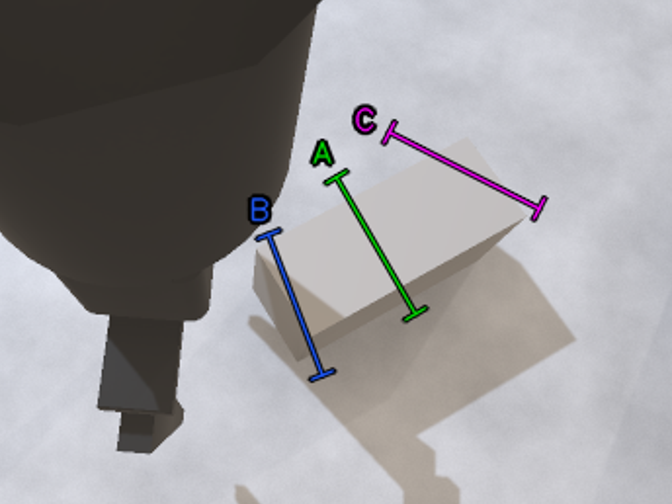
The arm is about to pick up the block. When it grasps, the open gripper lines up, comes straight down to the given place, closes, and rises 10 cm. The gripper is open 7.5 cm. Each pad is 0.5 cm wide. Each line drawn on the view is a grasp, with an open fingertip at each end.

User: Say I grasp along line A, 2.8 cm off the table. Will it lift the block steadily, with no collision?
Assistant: Yes
